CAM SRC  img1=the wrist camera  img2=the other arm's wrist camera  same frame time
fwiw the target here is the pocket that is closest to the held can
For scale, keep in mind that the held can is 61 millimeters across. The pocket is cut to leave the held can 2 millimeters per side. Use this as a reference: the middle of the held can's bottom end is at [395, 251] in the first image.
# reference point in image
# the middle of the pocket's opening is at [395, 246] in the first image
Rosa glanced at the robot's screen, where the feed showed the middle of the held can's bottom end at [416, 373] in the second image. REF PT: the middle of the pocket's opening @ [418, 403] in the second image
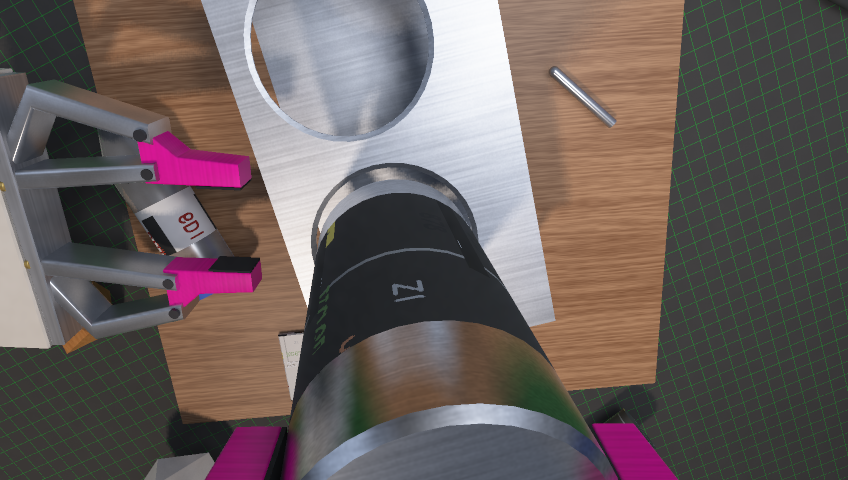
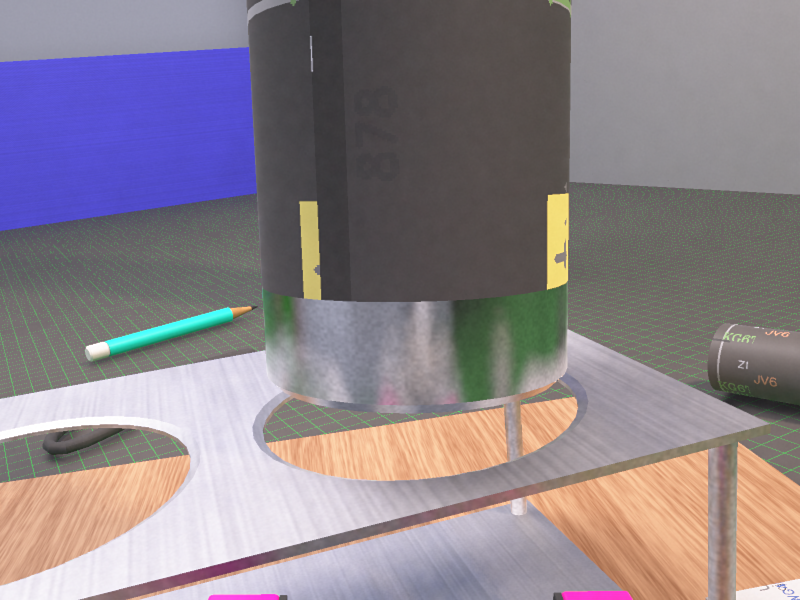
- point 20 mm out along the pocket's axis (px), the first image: [394, 262]
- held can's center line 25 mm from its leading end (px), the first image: [400, 279]
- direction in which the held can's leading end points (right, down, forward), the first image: [-0.13, -0.38, 0.92]
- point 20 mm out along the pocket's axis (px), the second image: [409, 311]
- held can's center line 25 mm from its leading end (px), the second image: [413, 252]
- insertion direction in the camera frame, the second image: [0.10, 0.96, 0.26]
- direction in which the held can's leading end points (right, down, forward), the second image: [0.02, 0.99, 0.17]
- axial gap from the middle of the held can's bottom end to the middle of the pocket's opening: 6.6 mm
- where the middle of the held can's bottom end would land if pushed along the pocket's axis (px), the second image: [419, 403]
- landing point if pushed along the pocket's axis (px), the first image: [395, 246]

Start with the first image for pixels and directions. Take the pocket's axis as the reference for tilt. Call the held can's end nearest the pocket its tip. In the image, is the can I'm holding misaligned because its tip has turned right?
No

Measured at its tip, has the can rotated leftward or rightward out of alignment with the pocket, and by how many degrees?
Leftward, 5°

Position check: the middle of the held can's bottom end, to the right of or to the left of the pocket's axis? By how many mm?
0.2 mm right

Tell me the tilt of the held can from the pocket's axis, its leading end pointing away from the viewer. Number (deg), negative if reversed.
-4

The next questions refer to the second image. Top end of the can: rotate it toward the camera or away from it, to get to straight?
Toward

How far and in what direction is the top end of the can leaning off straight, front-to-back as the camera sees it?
5° away from the camera
